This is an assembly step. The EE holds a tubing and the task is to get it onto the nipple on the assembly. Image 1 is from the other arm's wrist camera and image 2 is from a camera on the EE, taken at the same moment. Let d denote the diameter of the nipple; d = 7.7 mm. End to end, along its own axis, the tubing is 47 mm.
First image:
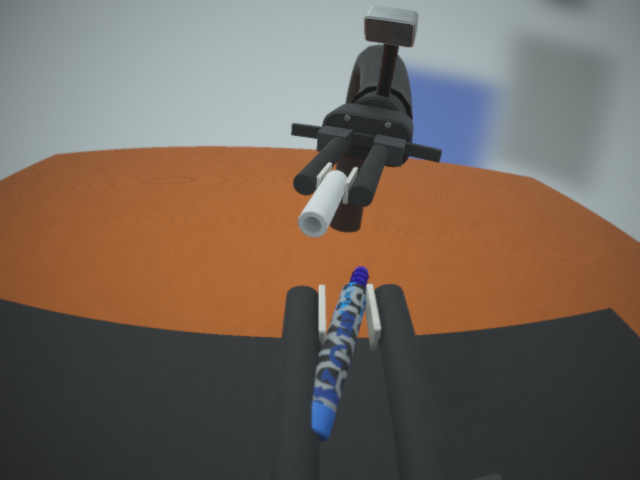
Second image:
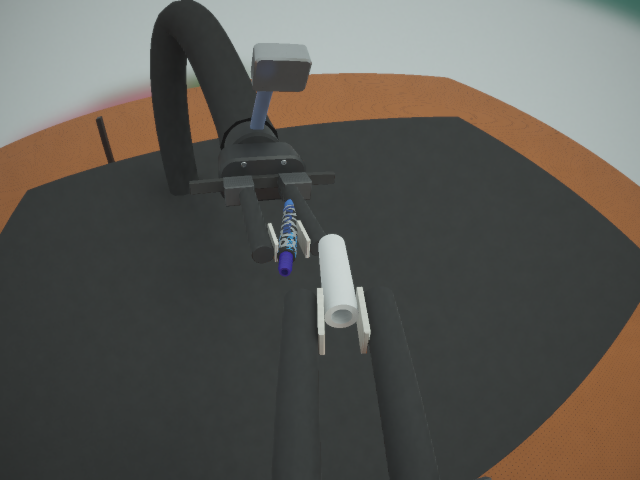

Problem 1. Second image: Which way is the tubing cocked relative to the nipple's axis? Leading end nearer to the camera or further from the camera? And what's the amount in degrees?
0°

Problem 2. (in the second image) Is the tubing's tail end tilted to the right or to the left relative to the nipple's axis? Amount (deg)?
Right, 1°

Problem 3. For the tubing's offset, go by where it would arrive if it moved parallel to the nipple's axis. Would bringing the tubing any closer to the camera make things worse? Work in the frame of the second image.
Yes
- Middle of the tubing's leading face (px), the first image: (312, 224)
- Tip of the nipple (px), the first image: (361, 271)
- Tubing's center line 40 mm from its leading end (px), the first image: (333, 186)
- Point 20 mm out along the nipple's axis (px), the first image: (368, 246)
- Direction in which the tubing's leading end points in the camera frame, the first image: [-0.25, 0.54, -0.80]
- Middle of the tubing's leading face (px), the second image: (331, 245)
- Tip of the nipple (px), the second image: (284, 272)
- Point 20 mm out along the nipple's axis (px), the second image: (282, 298)
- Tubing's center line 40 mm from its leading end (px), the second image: (339, 303)
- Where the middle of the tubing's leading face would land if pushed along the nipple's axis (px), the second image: (331, 243)
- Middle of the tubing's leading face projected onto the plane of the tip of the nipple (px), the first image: (311, 226)

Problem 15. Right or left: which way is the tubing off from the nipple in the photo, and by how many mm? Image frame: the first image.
Left, 27.7 mm
